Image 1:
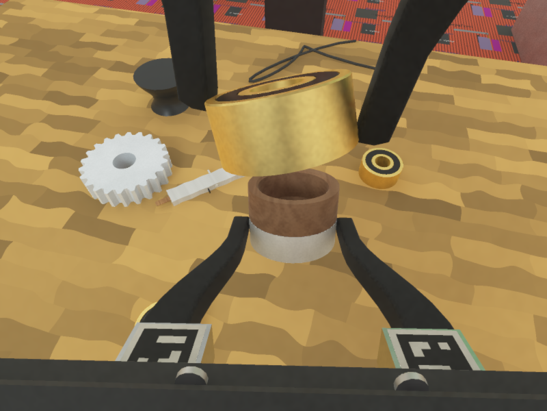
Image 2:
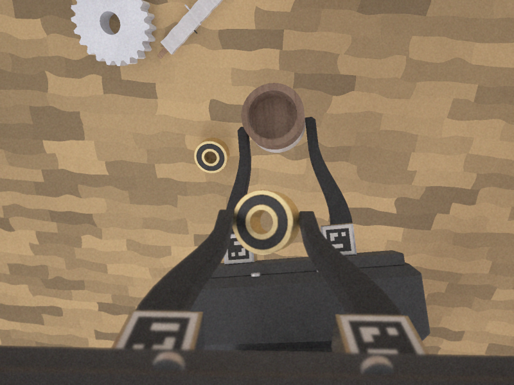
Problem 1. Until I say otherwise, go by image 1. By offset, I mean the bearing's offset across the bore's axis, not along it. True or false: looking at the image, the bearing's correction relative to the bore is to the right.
True
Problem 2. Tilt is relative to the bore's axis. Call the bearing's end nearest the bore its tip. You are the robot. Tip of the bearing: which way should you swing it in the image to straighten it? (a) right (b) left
b
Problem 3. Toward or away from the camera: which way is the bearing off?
Toward the camera
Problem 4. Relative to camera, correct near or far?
Far
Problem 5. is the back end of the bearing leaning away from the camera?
yes
